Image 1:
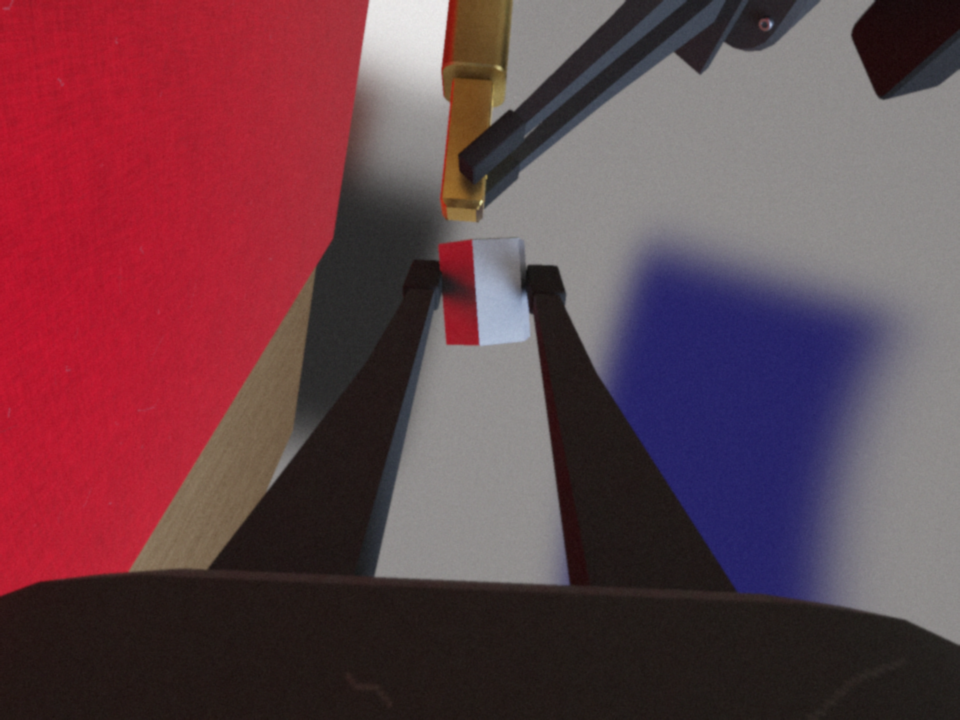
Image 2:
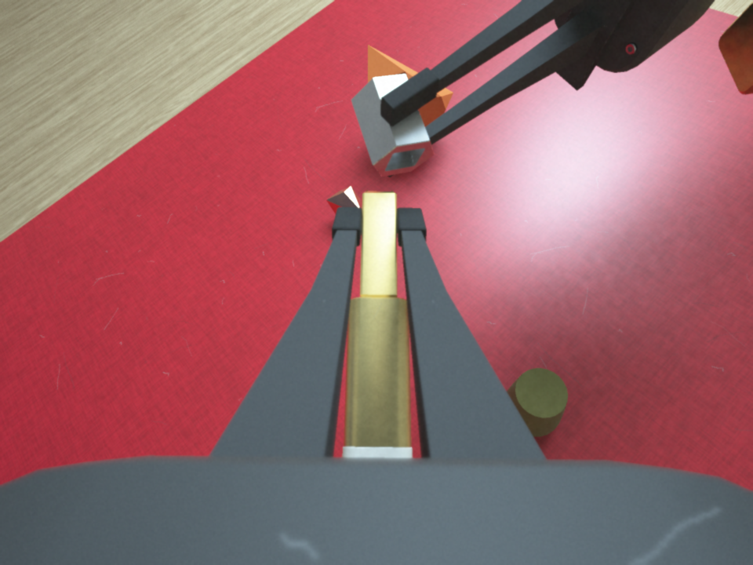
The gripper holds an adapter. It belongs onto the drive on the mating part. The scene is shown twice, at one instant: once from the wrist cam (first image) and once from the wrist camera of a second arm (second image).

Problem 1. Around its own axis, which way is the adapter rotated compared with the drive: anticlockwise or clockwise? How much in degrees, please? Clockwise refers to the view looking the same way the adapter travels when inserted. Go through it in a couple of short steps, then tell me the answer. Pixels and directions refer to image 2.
Across its leading end, its midline runs from (374, 165) to (433, 155)
Matched to the drive, that would run from (374, 168) to (434, 151)
So it's rolled about 12° anticlockwise
Final answer: Anticlockwise, 12 deg
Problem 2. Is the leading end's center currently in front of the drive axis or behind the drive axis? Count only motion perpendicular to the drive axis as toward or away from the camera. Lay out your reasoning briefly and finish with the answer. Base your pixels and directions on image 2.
Image 2: leading end at (404, 159), drive at (379, 197)
Image 1: leading end at (482, 241), drive at (461, 214)
Let g be the gap along the axis, d the offset away from image 2's camera, and s the offset to the right in image 2
s ≈ 9.6 mm
In image 2 it looks 13.9 mm out along the axis: 0.85 g - 0.52 d + 0.02 s = 13.9
In image 1 it looks 6.5 mm across the axis (right is positive): -1.0 d - 0.04 s = 6.5
Solving: g = 11.9 mm, d = -6.9 mm
Final answer: In front
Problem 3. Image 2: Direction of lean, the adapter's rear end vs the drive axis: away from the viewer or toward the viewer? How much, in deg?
Toward, 10 deg
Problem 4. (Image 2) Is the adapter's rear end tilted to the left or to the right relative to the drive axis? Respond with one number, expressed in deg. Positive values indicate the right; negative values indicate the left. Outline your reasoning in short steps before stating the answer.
Leading end at (404, 159)
20 mm back along its center line: (388, 113)
If it were straight, that would be at (403, 116)
The difference has a component of 15.5 px to the left
At about 2.58 px/mm, that's 15.5 / 2.58 = 6.0 mm
Its rear end leans asin(6.0 / 20) = 17° that way, so its leading end points to the right
Final answer: -17
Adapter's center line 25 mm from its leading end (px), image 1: (488, 330)
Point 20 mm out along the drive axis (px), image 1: (455, 277)
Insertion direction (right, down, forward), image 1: [0.08, -0.98, 0.18]
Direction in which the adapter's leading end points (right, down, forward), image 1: [-0.07, -0.99, -0.14]
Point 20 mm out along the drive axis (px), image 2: (379, 153)
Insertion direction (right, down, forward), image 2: [-0.01, 0.94, -0.34]
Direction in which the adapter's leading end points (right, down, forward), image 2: [0.30, 0.94, -0.18]
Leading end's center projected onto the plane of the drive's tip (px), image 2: (404, 187)
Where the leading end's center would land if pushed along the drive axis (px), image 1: (485, 202)
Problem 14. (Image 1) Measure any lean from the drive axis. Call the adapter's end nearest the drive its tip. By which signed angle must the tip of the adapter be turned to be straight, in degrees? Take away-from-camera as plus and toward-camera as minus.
+18°
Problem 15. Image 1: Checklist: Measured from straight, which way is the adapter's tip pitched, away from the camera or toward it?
The tip is pitched 18° toward the camera.
